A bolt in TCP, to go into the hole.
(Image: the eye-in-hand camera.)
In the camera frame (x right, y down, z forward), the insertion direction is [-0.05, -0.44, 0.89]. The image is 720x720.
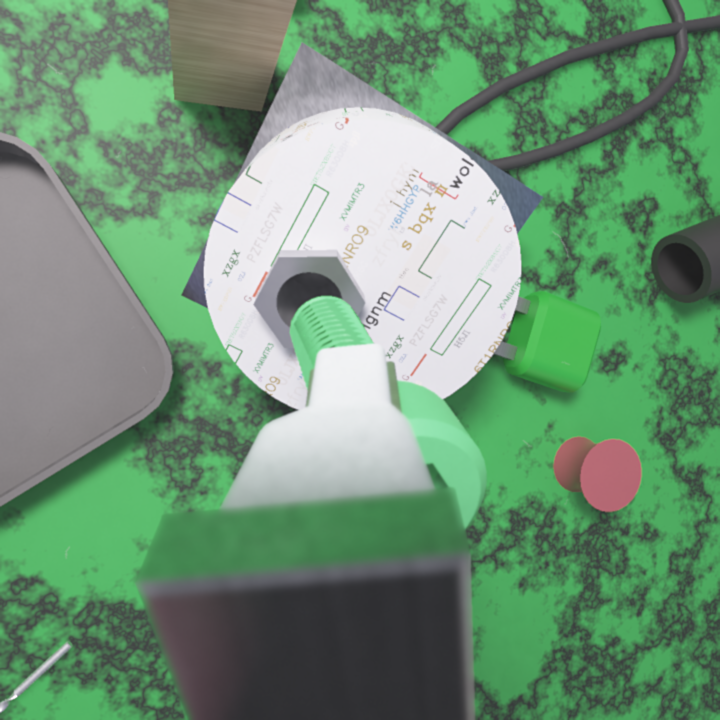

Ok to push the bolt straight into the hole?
Not yet. Swing the bolt's back end 10 deg left and 2 deg away from the camera, pivoting on its tip. Shift the bolt 4.8 mm left and 1.3 mm away from the camera. Then slide it straight in.
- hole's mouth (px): (309, 303)
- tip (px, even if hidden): (324, 327)
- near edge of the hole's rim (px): (311, 272)
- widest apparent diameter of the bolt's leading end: 64 px
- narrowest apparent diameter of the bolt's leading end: 58 px
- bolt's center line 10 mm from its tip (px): (330, 341)
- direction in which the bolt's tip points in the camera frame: [-0.23, -0.42, 0.88]
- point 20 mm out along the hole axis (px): (307, 329)
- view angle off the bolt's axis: 24 deg
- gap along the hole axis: 20.8 mm
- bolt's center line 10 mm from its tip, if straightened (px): (324, 342)
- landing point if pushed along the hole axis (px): (324, 300)
